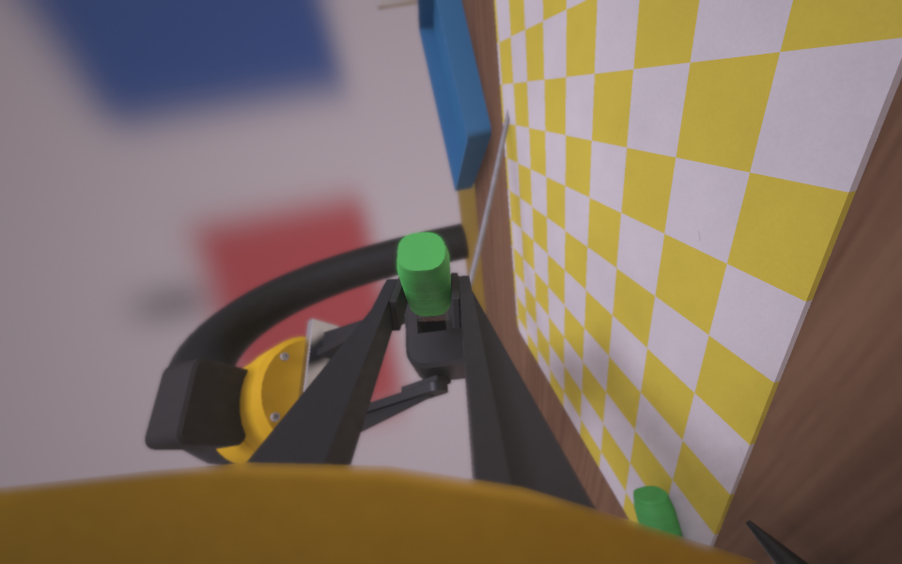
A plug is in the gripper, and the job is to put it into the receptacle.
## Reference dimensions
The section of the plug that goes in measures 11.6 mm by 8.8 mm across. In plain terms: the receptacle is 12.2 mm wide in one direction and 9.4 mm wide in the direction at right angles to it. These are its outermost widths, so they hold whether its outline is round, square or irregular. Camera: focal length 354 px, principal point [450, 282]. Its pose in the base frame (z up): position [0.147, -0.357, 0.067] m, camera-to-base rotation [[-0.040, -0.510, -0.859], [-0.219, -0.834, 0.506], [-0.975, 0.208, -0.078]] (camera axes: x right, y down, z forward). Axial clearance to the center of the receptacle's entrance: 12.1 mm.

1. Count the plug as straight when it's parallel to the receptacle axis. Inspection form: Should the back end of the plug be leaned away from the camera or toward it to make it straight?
The back end should be leaned 4° away from the camera.

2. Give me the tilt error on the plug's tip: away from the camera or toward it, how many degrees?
Away from the camera, 4°

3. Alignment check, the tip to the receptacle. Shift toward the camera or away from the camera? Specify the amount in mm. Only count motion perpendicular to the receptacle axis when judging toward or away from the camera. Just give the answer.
away, 1.5 mm

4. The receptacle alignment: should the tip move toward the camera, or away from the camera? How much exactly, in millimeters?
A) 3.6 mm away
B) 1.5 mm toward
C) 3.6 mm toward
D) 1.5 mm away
D

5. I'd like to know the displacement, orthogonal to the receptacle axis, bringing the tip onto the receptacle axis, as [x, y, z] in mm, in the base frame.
[-0.1, 1.3, 2.2]

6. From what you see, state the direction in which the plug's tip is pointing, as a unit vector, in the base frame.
[-1.00, 0.07, 0.00]

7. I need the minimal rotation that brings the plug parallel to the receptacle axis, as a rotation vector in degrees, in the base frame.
[0, -3, 4]

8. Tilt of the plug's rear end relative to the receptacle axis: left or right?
right

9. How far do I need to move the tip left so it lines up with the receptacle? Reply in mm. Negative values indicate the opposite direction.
+2.1

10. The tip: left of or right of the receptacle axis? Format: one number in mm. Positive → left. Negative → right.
-2.1

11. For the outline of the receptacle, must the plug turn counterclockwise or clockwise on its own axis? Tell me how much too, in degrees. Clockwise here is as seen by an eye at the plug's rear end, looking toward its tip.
counterclockwise, 3 degrees
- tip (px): [433, 313]
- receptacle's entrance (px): [431, 323]
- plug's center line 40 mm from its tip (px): [423, 261]
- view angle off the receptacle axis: 25 degrees
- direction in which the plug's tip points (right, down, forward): [0.03, 0.45, 0.89]
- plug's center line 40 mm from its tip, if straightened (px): [414, 255]
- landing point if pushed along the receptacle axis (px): [437, 325]
